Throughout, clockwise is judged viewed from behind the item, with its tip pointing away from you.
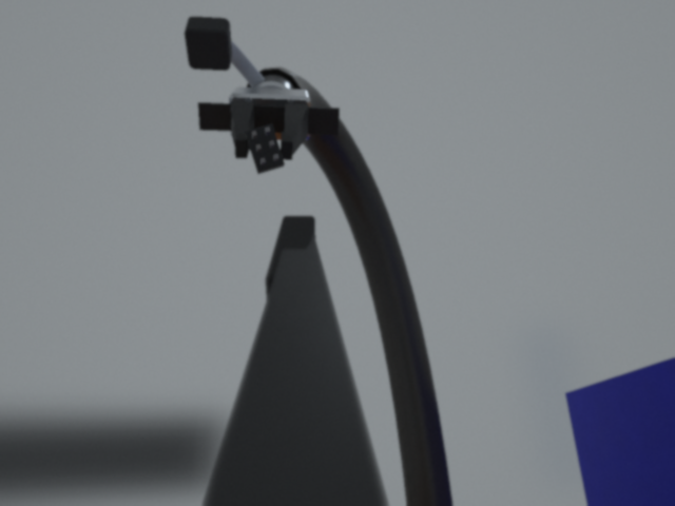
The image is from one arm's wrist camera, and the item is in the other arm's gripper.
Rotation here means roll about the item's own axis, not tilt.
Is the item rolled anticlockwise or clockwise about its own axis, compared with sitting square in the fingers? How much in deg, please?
Clockwise, 18.4°

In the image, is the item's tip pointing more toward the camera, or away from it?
Toward
